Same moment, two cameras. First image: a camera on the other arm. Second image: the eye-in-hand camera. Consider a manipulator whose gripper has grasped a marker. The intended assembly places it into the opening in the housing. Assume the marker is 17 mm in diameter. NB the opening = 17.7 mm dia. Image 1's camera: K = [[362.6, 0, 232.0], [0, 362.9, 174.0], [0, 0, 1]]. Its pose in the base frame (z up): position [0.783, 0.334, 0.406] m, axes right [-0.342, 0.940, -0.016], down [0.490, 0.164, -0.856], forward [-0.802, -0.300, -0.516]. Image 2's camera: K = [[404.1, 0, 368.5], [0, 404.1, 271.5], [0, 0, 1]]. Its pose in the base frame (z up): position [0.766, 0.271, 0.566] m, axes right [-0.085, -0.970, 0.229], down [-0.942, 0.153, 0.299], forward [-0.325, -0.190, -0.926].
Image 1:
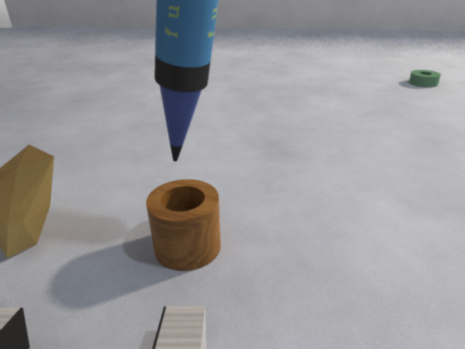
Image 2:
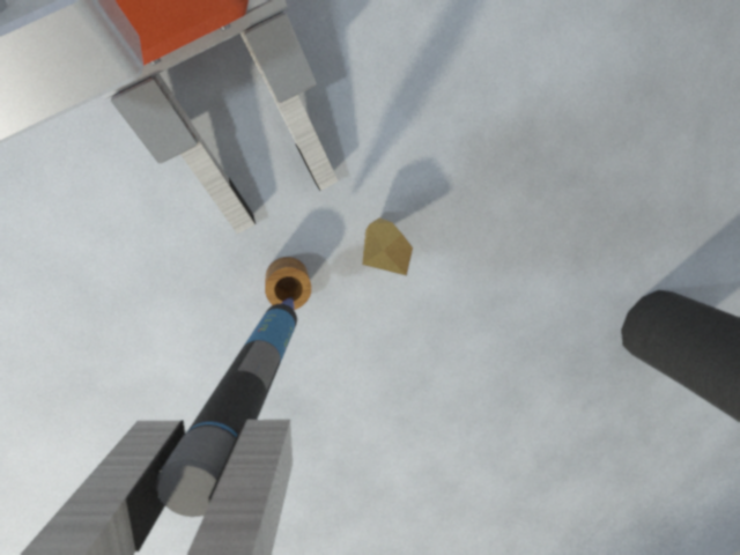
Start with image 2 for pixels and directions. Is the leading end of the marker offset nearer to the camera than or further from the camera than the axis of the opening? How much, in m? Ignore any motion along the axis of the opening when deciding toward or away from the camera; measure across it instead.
0.0006 m nearer
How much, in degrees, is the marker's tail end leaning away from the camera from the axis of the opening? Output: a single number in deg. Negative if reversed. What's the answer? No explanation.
-4
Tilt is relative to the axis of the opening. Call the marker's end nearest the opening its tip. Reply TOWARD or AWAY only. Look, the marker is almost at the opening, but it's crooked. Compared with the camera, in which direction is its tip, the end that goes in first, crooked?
AWAY
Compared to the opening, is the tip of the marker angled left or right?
Right.
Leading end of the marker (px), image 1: [175, 160]
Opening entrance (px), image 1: [182, 198]
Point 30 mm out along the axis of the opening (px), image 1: [175, 129]
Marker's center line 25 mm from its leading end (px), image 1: [179, 100]
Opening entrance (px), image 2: [288, 289]
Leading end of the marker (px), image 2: [291, 298]
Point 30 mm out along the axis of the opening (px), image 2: [291, 307]
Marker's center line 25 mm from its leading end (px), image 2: [283, 313]
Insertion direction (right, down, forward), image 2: [-0.23, -0.30, 0.93]
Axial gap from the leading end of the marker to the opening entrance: 0.0174 m
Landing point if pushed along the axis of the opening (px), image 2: [290, 288]
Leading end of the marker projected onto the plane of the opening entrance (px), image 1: [179, 198]
